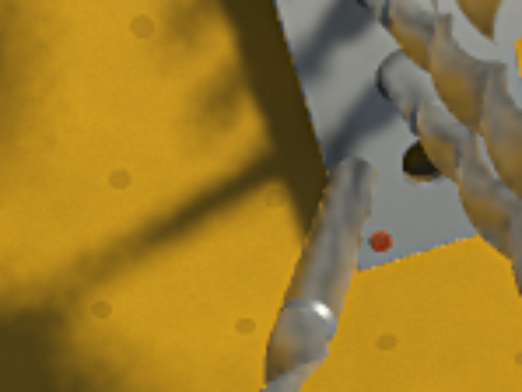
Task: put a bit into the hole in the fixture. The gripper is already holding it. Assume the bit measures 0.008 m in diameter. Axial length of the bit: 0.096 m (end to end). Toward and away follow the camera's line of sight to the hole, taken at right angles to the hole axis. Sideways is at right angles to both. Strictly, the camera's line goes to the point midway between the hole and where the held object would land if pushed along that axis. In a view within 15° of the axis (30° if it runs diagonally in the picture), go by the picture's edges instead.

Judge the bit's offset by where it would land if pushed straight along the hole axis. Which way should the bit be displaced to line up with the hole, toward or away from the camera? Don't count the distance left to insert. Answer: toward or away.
away

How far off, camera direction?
8.3 mm too close to the camera.

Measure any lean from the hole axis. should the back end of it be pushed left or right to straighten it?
right

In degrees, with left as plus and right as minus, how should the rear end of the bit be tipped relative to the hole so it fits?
-19°
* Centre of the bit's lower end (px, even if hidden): (355, 176)
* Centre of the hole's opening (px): (427, 163)
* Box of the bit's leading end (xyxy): [336, 160, 374, 193]
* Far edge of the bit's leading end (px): (363, 192)
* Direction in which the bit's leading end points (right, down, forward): [0.34, -0.50, 0.80]
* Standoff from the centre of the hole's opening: 7.2 mm
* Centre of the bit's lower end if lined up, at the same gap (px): (438, 181)
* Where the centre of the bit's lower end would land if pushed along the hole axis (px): (347, 159)
